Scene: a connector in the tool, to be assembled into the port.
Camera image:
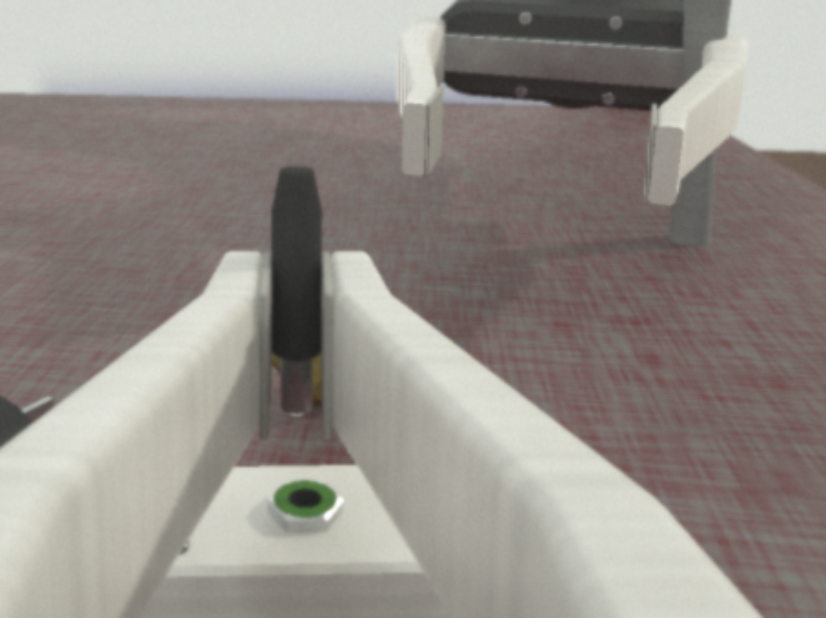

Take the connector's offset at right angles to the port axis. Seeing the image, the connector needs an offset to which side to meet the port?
The right

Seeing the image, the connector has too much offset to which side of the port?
The left

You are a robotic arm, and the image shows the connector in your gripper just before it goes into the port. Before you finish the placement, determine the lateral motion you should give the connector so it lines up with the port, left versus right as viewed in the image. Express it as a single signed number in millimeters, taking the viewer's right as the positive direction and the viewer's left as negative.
+1.5 mm

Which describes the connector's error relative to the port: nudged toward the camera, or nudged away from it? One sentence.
It's nudged away from the camera.
